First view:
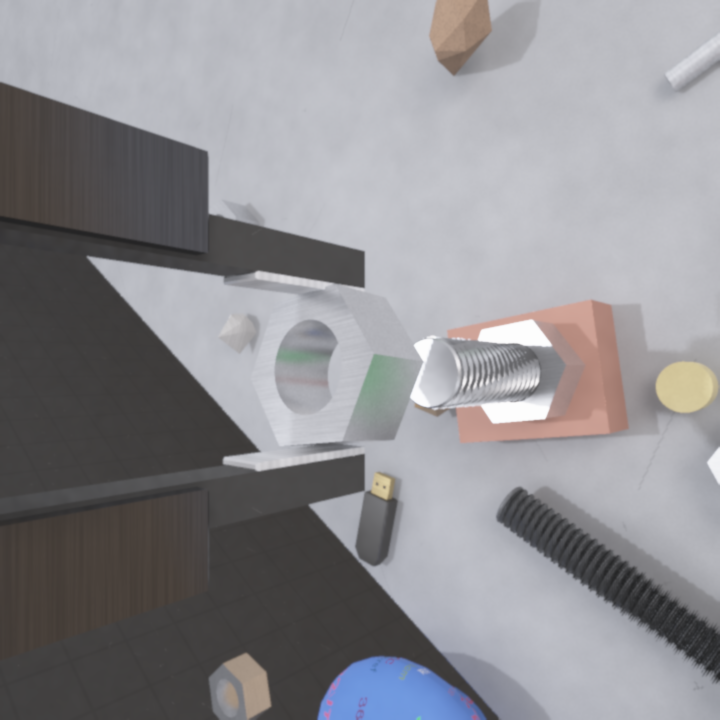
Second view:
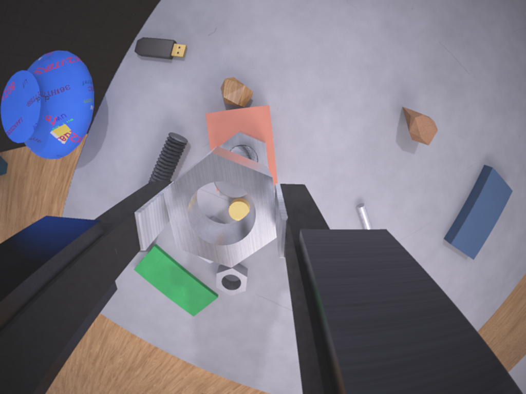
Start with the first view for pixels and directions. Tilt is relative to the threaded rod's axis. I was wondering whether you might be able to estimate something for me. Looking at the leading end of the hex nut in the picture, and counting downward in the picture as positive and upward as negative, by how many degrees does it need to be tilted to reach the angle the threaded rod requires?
-4.4°
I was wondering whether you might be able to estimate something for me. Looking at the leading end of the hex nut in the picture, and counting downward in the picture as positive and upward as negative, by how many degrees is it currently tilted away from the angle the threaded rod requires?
+4.4°
